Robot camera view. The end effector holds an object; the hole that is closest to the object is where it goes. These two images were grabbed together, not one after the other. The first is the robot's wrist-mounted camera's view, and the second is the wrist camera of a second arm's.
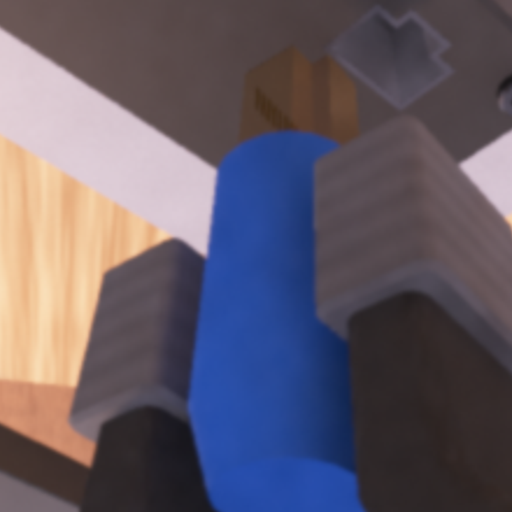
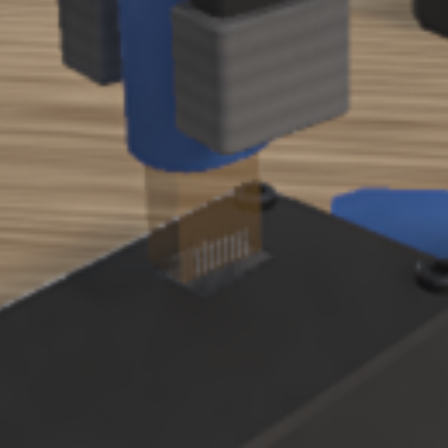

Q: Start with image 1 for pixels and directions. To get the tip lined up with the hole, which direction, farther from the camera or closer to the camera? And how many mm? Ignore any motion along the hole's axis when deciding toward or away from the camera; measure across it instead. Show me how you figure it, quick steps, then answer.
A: Image 1: tip at [301, 91], hole at [389, 59]
Image 2: tip at [205, 257], hole at [218, 264]
Let g be the gap along the axis, d the offset away from image 1's camera, and s the offset to the right in image 1
s ≈ -10.3 mm
In image 1 it looks 2.1 mm out along the axis: 0.62 g + 0.78 d + 0.07 s = 2.1
In image 2 it looks 1.0 mm out along the axis: 0.86 g + 0.03 d + 0.5 s = 1.0
Solving: g = 7.2 mm, d = -2.1 mm
Answer: 2.1 mm farther
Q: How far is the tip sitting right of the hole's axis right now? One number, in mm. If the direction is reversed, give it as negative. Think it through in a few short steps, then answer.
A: Tip at [301, 91], hole at [389, 59]
Gap along the axis ≈ 7.2 mm
Pushed straight in, it lands at [301, 52]
Its miss has a component of 87.4 px left
Scale that way ≈ 8.46 px/mm
Offset = 87.4 / 8.46 = 10.3 mm
Answer: -10.3
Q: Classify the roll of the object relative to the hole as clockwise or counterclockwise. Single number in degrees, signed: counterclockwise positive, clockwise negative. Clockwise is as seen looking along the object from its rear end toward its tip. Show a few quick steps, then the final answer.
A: Across its tip, its midline runs from [269, 109] to [333, 72]
Matched to the hole, that would run from [274, 112] to [329, 69]
So it's rolled about 9° clockwise
Answer: -9
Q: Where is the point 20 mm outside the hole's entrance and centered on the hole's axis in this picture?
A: [407, 183]
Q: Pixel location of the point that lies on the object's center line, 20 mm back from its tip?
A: [300, 232]
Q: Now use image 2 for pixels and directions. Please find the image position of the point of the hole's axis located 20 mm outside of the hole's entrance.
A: [212, 121]
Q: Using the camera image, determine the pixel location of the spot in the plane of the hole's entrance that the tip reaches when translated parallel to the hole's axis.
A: [207, 309]
